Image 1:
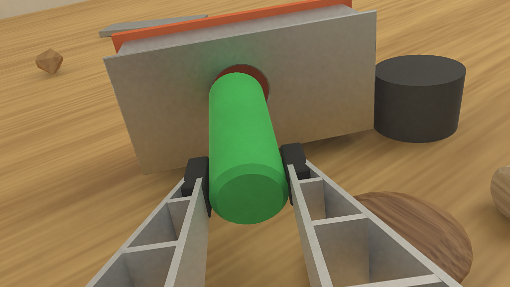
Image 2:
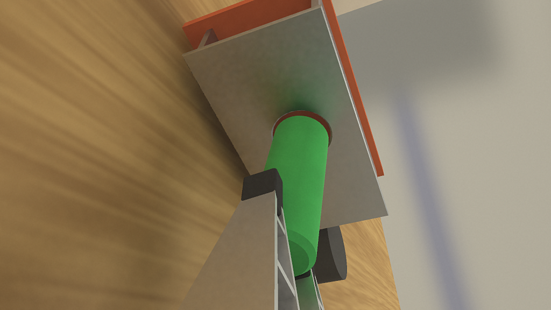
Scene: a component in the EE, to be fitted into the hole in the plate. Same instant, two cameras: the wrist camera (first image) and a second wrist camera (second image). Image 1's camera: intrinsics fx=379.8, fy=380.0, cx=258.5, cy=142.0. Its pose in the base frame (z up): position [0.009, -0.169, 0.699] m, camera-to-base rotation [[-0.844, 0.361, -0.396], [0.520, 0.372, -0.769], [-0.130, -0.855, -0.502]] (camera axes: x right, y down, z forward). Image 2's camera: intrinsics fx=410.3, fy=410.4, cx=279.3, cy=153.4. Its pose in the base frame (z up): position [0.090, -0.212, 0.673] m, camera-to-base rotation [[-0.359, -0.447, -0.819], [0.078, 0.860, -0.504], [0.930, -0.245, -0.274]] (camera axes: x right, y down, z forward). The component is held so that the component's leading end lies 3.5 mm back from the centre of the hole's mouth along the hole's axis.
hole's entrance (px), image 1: (240, 93)
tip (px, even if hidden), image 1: (236, 95)
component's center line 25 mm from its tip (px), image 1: (240, 126)
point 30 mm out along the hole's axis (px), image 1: (250, 124)
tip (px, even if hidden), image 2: (301, 136)
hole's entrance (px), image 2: (301, 136)
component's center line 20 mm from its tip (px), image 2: (296, 165)
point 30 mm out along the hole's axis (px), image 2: (299, 182)
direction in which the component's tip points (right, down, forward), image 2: [0.15, -0.60, 0.79]
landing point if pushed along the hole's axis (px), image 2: (301, 131)
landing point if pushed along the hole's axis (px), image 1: (235, 92)
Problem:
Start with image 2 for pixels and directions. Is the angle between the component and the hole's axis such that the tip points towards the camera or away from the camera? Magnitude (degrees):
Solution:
2.0° away
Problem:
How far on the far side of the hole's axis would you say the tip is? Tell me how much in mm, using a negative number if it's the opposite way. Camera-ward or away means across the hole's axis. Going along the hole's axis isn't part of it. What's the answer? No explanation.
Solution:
-2.4
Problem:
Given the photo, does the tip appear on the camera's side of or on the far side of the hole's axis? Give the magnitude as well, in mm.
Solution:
2.4 mm to the camera's side
